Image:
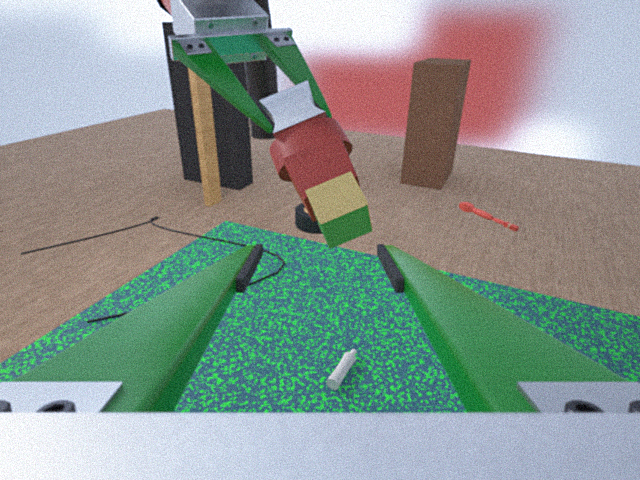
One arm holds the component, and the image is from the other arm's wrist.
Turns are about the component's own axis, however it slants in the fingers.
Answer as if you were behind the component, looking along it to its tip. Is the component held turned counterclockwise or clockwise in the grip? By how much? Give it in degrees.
Clockwise, 23 deg

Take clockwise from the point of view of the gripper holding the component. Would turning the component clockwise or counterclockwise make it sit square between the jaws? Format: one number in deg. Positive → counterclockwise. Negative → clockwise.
+23
